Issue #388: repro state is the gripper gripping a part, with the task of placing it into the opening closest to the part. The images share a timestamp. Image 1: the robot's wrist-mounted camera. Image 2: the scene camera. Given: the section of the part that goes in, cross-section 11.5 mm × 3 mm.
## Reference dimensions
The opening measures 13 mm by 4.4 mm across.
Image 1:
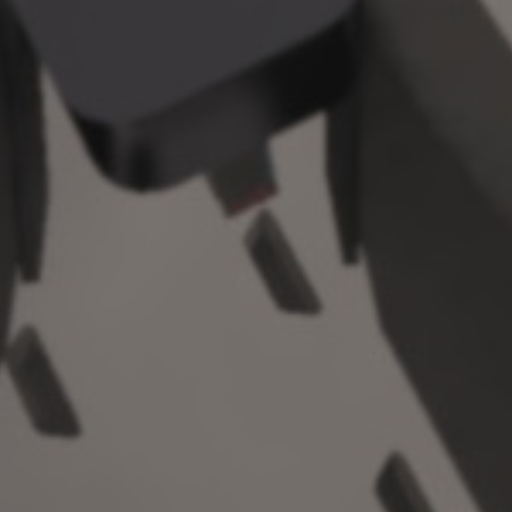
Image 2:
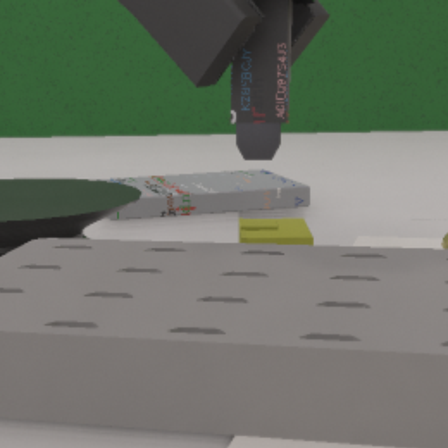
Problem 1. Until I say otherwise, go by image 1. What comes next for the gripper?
Tilt the part's back end 5 degrees right and 3 degrees farther from the camera, pivoting on its tip. Move the part 5.6 mm right. Then guide it straight in.
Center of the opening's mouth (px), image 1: [278, 266]
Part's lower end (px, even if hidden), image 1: [226, 169]
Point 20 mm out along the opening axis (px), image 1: [284, 202]
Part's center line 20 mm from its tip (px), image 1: [204, 93]
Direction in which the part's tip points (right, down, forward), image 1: [0.03, 0.42, 0.91]
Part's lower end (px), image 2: [258, 160]
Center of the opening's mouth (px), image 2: [245, 274]
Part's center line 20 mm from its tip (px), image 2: [260, 79]
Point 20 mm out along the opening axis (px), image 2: [245, 197]
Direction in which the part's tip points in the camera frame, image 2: [0.00, 0.97, 0.26]
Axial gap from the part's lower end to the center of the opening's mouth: 28.9 mm
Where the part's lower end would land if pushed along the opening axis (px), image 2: [257, 270]
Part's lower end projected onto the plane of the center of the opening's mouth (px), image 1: [225, 266]
